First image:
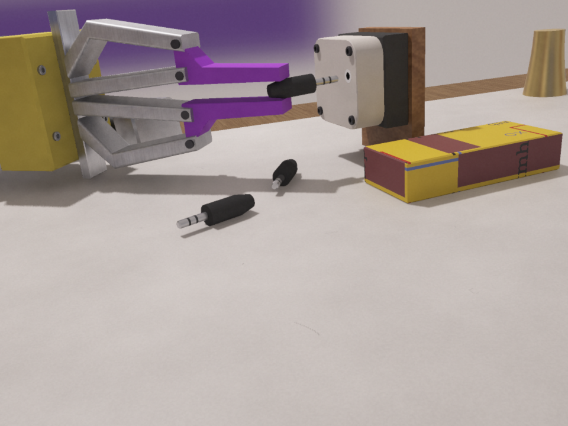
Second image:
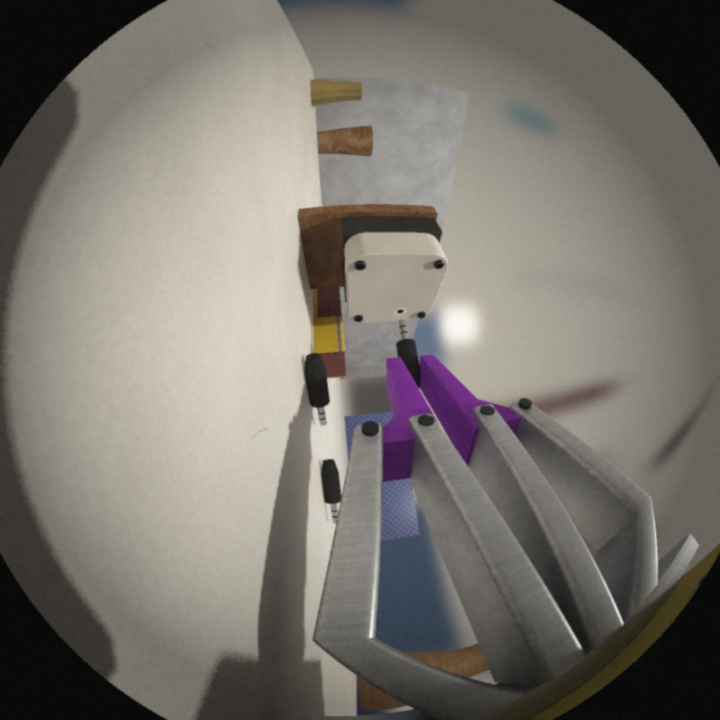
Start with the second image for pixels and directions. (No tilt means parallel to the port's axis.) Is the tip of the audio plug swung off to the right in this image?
Yes.
